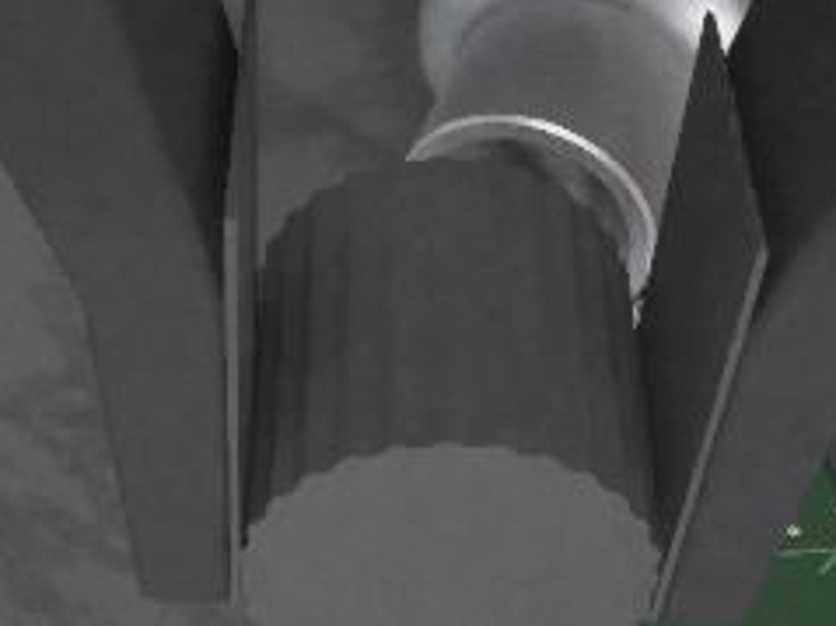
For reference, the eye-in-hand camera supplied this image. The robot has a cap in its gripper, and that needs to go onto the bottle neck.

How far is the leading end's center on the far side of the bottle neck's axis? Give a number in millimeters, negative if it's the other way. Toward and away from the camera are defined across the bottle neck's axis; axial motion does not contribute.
-0.6
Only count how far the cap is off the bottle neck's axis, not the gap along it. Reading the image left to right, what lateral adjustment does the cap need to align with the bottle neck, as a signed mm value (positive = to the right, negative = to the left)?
+3.5 mm
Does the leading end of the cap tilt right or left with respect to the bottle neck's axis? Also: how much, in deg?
Left, 17.8°
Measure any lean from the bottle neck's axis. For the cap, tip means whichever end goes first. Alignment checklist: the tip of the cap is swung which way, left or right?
left
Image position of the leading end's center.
[443, 298]
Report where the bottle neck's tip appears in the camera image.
[523, 227]
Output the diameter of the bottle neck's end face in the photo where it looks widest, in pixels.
259 px
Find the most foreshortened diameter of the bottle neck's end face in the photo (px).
186 px
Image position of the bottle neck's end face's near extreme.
[564, 137]
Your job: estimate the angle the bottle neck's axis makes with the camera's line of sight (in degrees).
42.5°
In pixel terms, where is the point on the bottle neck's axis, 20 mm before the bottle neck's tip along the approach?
[451, 391]
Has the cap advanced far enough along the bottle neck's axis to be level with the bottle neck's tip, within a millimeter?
No
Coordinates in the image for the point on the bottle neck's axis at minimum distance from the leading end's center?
[481, 321]
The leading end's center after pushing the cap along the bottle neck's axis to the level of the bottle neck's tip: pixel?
[486, 204]
